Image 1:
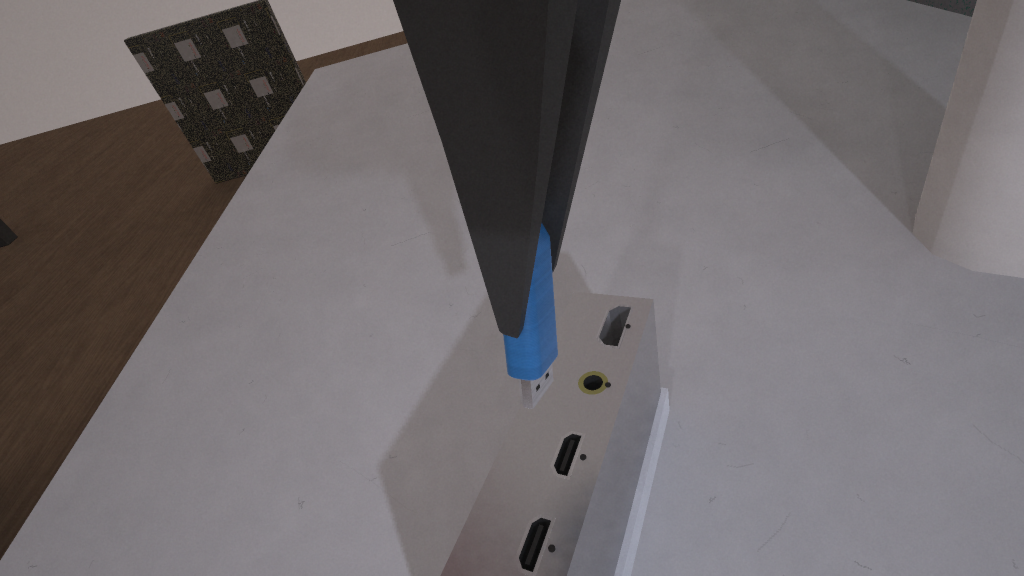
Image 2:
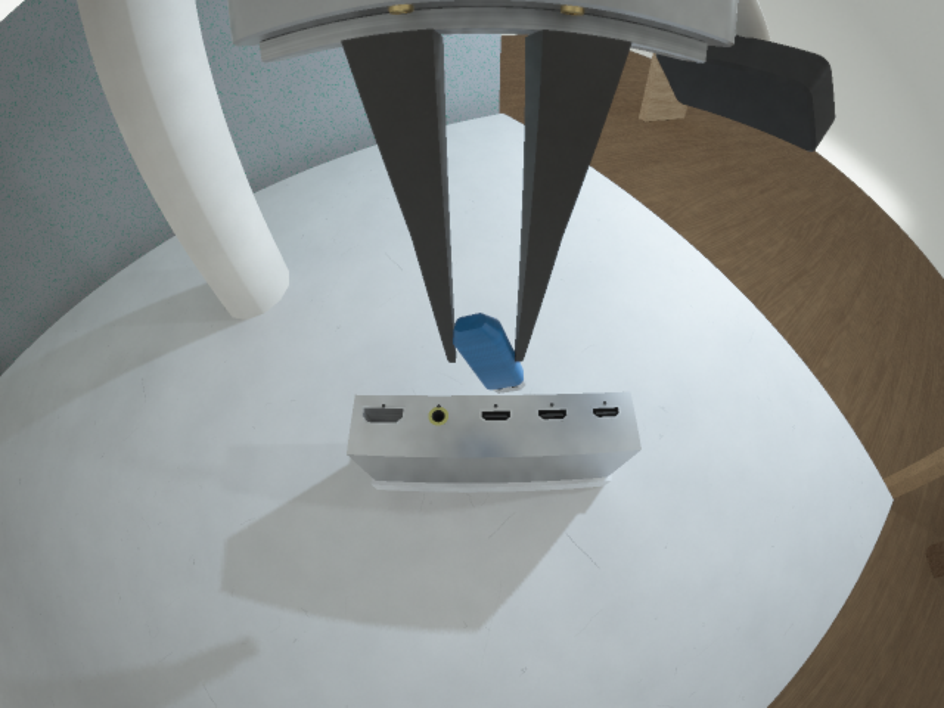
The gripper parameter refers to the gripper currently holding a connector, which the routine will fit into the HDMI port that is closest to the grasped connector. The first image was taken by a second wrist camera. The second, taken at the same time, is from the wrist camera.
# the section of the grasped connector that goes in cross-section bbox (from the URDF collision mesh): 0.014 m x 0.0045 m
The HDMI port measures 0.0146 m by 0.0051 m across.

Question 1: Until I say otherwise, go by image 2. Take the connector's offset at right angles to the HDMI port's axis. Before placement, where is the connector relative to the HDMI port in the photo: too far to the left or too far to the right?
It's too far to the right.

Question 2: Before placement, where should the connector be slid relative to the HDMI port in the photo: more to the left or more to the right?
It should be slid more to the left.

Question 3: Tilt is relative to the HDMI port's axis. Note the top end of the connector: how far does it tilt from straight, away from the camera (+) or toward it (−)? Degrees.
-3°

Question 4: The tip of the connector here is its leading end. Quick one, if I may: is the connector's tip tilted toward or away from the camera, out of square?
Away

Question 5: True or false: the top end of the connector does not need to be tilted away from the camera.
False

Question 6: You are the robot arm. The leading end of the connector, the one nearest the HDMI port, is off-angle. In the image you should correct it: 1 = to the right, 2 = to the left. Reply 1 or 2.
2

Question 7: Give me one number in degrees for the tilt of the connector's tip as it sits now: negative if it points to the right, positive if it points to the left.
-19°

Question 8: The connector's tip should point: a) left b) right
a

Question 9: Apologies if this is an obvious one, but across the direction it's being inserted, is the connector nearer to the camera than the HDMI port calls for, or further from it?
nearer
